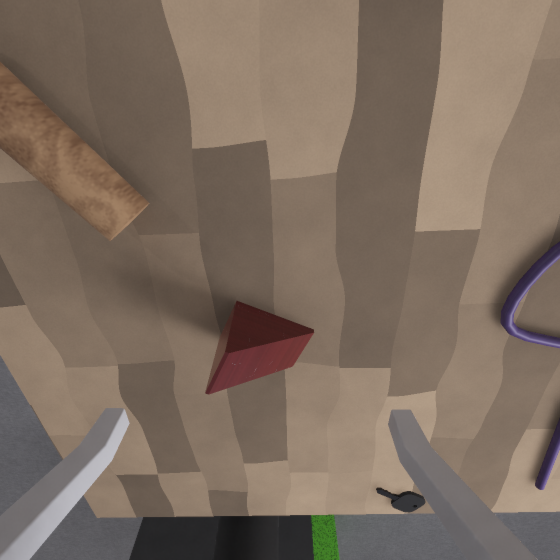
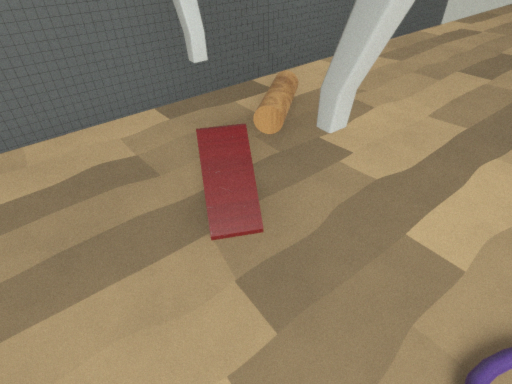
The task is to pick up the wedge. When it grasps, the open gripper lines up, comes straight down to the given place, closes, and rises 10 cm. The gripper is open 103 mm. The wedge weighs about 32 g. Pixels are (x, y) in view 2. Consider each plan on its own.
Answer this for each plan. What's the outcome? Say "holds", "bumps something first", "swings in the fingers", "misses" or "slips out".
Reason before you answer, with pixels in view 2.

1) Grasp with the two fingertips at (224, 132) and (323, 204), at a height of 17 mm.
Way in: clear.
Between the pads: nothing. They close 3 mm to the side of it.
Answer: misses

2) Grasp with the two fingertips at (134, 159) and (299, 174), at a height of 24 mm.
Way in: clear.
The fingers overlap it by 17 mm from their tips.
Width at the pads: 34 mm
Once gripped, the pads press on it about 20° from head-on.
Weight: about 32 g
Center of mass: (228, 181), 4 mm horizontally from the middle of where it's gripped
The pads can hold that.
Answer: holds

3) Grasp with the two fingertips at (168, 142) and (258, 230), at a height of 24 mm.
Way in: clear.
The fingers overlap it by 12 mm from their tips.
They meet a corner or a slope.
That's too steep for friction to hold.
Answer: slips out
